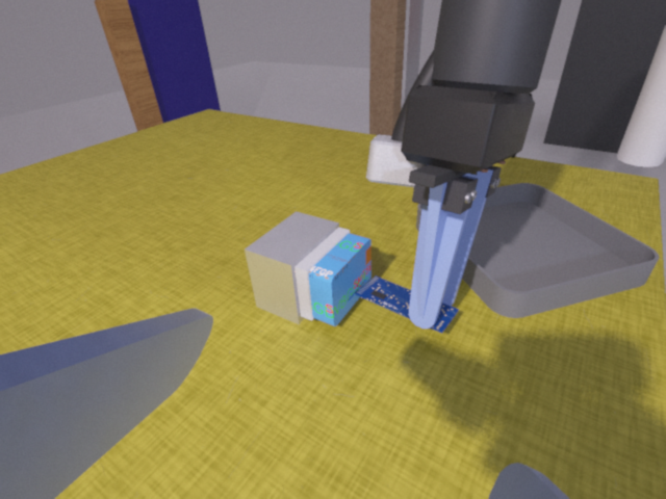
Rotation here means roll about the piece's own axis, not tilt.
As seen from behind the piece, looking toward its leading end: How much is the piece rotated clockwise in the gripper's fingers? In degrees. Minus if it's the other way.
-8
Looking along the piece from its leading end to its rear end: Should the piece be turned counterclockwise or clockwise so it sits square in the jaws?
Counterclockwise
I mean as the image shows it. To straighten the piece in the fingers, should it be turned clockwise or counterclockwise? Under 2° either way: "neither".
Clockwise
